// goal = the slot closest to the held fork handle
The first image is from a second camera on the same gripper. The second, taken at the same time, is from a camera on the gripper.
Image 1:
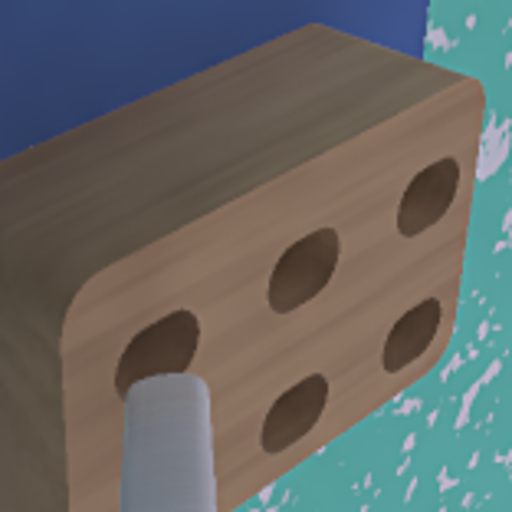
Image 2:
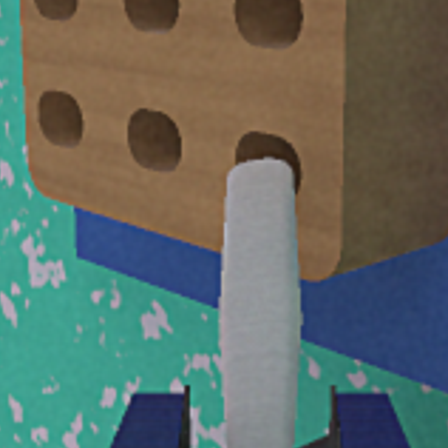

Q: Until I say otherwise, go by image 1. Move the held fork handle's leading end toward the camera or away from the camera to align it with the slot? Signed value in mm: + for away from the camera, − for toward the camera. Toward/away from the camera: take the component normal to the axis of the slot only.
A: 2.1
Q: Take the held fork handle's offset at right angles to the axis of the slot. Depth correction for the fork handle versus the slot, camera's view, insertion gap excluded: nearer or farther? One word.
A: farther
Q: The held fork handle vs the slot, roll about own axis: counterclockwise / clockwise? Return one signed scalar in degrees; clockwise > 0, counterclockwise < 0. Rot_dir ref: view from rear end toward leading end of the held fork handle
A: -4
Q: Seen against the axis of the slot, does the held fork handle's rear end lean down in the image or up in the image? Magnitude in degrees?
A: Down, 20°
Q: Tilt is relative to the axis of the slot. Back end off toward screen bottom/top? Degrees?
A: Toward screen bottom, 20°
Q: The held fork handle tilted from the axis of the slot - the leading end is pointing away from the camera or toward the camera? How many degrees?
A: Away, 44°
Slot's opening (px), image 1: (158, 356)
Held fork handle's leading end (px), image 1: (167, 387)
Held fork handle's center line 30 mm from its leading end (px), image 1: (167, 475)
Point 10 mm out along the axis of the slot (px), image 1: (204, 382)
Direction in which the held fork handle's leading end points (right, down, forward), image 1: [0.00, -0.44, 0.90]
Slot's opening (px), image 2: (267, 167)
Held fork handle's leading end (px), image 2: (260, 169)
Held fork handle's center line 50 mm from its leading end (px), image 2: (260, 303)
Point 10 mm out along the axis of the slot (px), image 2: (230, 175)
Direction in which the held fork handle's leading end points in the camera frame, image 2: [0.00, -0.44, 0.90]
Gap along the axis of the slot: 5.8 mm
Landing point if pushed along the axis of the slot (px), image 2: (281, 165)
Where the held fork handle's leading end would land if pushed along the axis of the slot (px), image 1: (141, 372)
